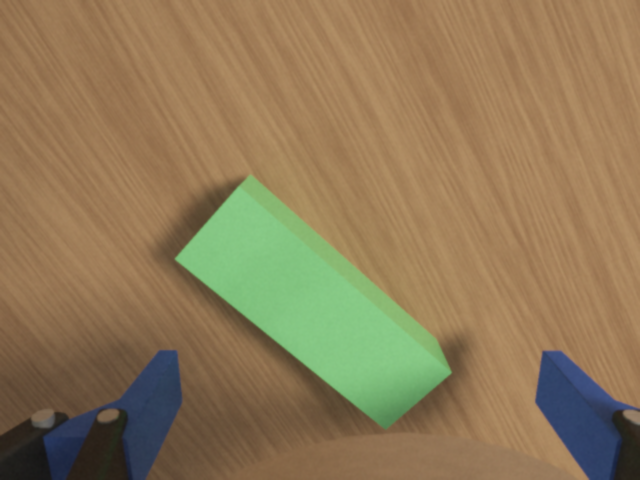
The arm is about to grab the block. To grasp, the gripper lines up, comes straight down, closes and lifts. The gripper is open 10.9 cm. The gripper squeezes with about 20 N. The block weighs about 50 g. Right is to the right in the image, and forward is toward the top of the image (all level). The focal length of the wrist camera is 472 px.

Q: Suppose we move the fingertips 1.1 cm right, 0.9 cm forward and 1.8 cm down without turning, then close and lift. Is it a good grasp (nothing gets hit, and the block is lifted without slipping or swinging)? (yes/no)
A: yes

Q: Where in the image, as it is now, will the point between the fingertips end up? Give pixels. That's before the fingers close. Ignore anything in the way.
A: (388, 324)

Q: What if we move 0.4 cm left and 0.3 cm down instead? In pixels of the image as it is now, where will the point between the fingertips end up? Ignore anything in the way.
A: (346, 372)

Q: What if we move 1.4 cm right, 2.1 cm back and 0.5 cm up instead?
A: (403, 448)

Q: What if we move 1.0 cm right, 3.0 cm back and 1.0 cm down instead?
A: (383, 437)

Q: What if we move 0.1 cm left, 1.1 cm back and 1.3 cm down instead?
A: (351, 383)

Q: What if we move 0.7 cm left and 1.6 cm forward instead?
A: (335, 329)
